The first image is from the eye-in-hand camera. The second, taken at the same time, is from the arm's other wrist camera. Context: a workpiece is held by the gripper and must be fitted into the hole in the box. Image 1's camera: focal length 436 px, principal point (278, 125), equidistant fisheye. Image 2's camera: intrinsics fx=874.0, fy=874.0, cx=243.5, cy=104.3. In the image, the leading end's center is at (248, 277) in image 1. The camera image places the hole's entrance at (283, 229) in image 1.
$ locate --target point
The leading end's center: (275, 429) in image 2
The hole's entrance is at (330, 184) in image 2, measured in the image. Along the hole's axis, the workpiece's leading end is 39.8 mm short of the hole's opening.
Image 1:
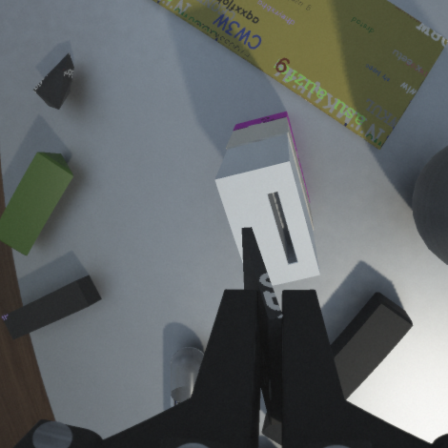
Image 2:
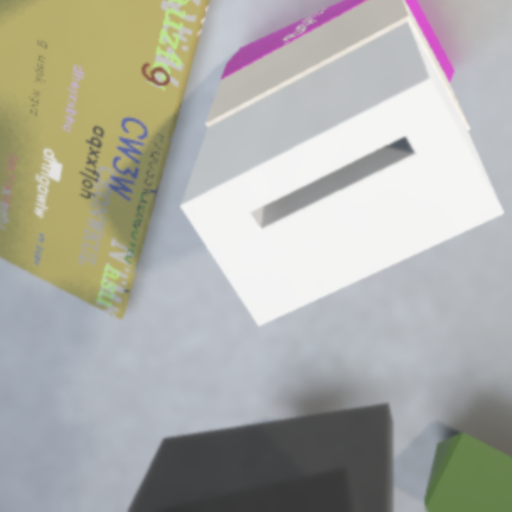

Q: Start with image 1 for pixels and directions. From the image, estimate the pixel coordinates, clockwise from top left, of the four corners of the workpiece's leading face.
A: (241, 227), (251, 226), (254, 320), (245, 321)
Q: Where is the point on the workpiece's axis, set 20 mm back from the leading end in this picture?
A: (263, 332)
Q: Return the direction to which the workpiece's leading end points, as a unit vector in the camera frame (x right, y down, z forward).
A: [-0.19, -0.18, 0.96]
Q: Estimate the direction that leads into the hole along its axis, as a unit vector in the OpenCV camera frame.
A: [0.00, -0.22, 0.98]
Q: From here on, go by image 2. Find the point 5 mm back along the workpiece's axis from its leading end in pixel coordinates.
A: (268, 455)
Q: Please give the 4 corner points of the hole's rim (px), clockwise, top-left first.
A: (249, 213), (405, 136), (415, 154), (260, 230)
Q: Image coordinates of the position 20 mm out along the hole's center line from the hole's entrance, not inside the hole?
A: (332, 253)
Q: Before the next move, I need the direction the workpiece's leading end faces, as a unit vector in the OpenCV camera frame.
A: [0.17, -0.15, 0.97]
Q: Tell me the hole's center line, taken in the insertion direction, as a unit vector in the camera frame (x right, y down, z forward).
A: [0.08, -0.33, 0.94]
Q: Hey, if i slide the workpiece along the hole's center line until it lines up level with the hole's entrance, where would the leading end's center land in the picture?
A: (289, 244)
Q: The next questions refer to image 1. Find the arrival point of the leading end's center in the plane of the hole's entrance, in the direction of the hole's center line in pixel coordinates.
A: (256, 205)
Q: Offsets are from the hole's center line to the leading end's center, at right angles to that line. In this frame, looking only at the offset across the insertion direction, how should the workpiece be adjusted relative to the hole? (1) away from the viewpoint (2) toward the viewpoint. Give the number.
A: 1
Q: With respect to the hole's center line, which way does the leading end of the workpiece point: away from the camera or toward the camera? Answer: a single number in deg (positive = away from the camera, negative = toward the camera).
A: +2
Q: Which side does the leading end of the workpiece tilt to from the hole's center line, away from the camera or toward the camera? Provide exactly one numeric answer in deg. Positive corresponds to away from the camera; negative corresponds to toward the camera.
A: +2
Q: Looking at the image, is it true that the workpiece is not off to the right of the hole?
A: Yes
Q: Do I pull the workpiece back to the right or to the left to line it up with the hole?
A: right
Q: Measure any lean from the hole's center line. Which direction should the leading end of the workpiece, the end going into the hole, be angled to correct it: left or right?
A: right
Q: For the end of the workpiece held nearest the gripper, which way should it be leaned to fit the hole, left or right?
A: left
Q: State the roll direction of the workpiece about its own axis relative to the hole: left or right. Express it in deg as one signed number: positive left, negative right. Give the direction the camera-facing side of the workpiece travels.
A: -15
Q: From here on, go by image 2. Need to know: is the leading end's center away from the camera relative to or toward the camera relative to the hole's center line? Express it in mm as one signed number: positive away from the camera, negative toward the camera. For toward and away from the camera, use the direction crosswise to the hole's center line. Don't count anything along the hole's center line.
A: +10
